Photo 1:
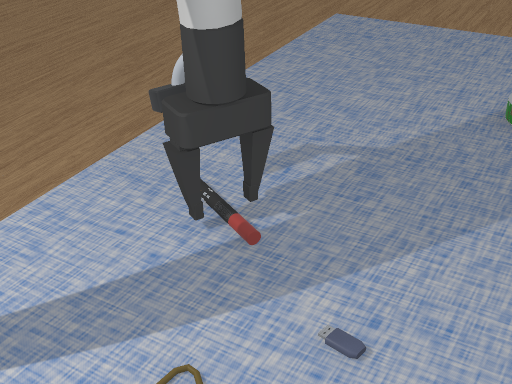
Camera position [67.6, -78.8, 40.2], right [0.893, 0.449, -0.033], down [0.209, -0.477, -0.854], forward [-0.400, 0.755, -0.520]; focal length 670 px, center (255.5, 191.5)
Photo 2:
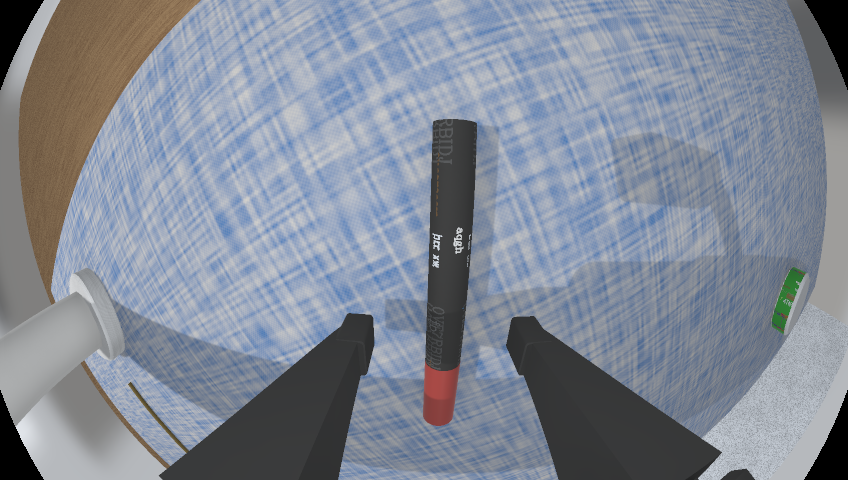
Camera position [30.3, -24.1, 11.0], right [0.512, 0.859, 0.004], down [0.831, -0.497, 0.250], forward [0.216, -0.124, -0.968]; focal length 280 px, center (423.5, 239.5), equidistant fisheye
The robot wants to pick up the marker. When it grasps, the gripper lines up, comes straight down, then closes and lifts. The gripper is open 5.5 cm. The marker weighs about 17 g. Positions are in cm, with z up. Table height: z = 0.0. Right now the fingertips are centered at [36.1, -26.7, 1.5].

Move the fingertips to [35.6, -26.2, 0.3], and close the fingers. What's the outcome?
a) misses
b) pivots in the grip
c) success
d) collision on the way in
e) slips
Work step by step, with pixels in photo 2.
Open fingertips: [381, 302] and [506, 304]
Their height above the table: 0.3 cm
Way in: clear.
The fingers overlap it by 1.3 cm from their tips.
Width at the pads: 1.5 cm
Once gripped, the pads press on it head-on.
Weight: about 17 g
Center of mass: [446, 303], 0.3 cm horizontally from the middle of where it's gripped
The pads can hold that.
Answer: c
